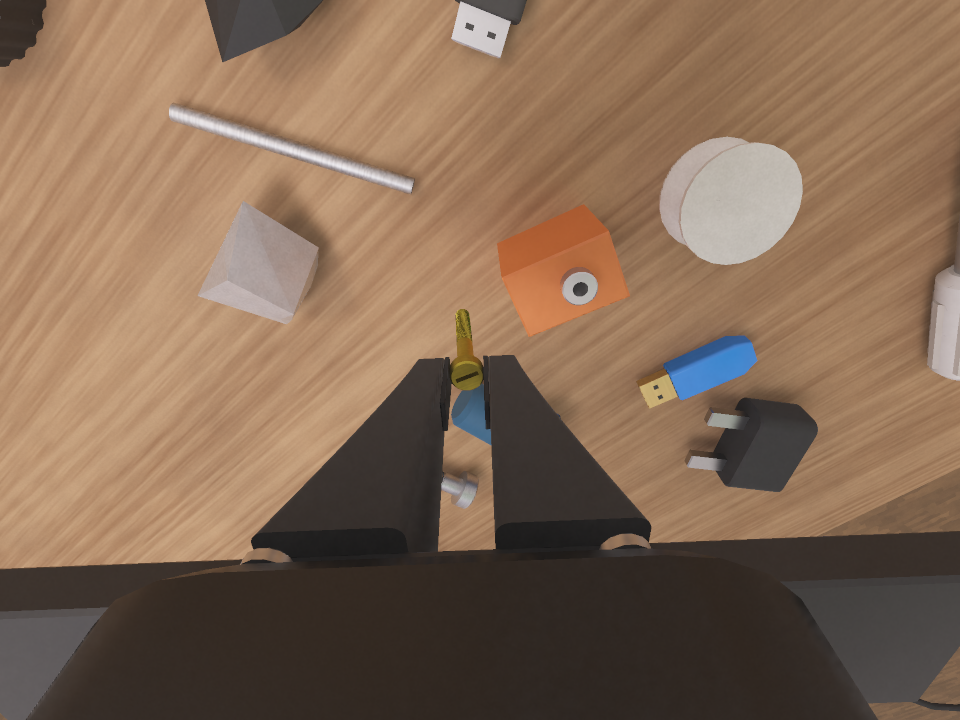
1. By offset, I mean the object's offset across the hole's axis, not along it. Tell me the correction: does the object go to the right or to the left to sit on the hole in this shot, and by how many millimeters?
To the right, 33 millimeters
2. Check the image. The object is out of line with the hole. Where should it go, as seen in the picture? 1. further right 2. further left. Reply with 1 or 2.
1
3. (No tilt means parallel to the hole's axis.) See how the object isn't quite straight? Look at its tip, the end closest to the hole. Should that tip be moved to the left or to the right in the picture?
Right
